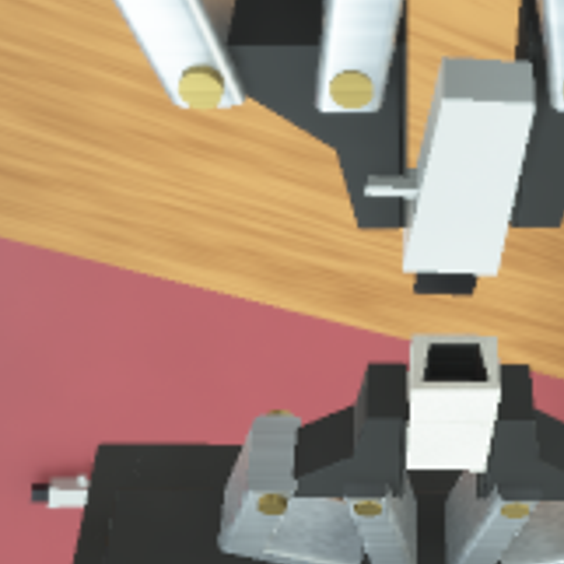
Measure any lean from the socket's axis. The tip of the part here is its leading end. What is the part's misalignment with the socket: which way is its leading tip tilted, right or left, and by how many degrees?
Left, 4 degrees
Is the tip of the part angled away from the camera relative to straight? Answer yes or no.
yes
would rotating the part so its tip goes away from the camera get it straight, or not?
no
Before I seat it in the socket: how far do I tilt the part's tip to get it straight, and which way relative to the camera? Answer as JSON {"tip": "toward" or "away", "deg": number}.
{"tip": "toward", "deg": 7}
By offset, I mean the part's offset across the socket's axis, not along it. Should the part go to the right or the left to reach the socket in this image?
The right
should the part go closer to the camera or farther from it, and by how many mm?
closer to the camera, 5.9 mm
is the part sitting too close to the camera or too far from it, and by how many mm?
too far from the camera, 5.9 mm
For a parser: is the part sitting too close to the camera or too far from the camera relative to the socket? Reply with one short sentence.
It is too far from the camera.
